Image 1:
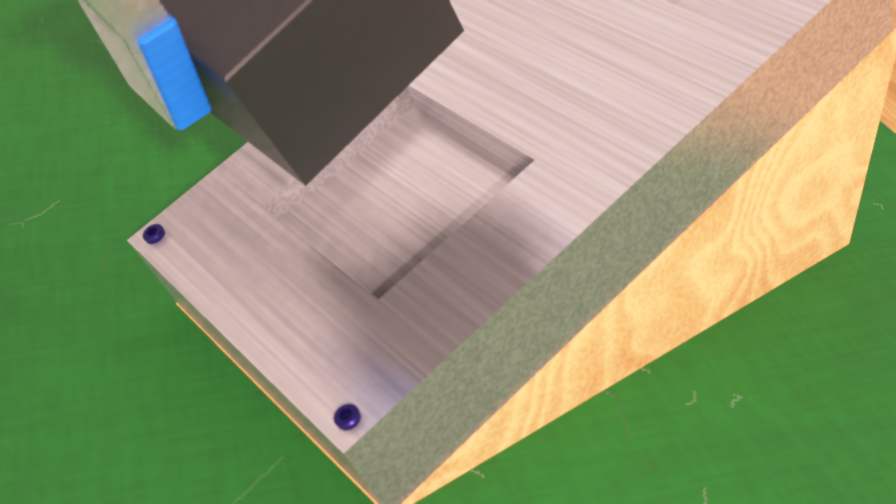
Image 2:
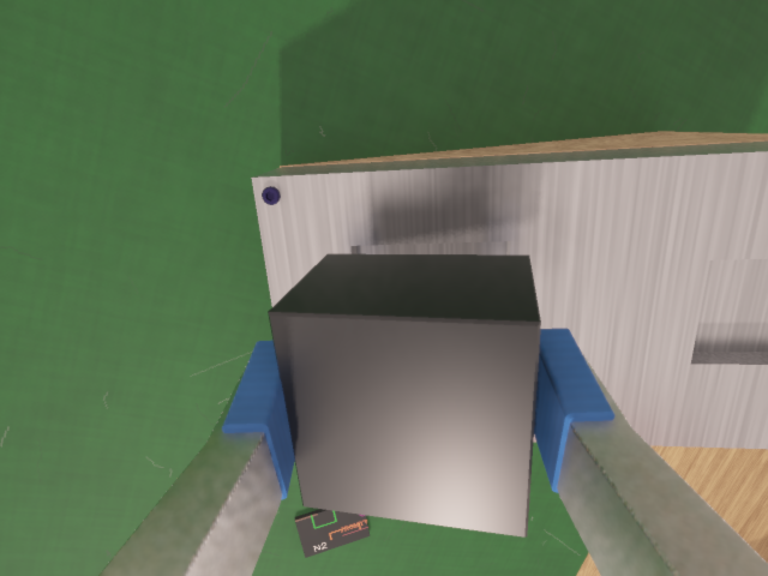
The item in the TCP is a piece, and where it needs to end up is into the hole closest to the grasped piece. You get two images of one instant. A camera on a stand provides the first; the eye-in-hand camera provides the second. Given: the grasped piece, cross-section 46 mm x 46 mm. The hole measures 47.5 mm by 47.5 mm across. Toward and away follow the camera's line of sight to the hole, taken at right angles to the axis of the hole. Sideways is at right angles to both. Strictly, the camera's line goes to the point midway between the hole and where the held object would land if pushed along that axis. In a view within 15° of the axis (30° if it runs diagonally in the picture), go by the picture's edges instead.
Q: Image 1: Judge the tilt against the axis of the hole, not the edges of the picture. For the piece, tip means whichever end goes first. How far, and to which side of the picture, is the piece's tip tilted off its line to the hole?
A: 5° to the right
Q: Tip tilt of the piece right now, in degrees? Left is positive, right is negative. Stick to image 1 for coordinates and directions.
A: -5°
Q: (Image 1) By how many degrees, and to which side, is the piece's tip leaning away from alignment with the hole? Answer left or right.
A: 5 degrees, right
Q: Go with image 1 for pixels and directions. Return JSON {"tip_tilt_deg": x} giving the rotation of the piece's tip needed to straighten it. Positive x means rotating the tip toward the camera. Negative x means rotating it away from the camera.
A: {"tip_tilt_deg": 4}
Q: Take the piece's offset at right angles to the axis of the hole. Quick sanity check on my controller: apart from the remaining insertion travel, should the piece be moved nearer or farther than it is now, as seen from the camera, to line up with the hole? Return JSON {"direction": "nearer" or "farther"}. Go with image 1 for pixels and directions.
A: {"direction": "nearer"}
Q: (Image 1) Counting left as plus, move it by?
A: -2.4 mm
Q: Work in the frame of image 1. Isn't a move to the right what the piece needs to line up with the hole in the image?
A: Yes
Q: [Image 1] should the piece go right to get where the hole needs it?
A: yes
